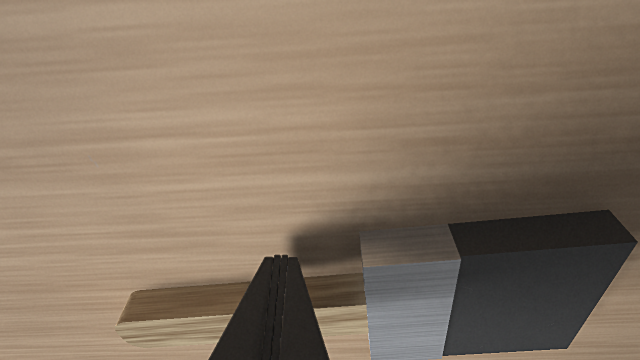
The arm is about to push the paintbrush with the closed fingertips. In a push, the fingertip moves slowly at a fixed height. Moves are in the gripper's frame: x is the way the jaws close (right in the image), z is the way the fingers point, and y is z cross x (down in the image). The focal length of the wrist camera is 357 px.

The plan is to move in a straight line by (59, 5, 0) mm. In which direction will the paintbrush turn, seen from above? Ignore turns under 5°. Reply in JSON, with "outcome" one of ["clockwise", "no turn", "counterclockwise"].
{"outcome": "clockwise"}

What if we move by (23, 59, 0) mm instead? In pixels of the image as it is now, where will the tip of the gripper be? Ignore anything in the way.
(345, 358)

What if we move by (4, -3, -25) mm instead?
(291, 347)

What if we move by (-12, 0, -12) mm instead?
(236, 307)
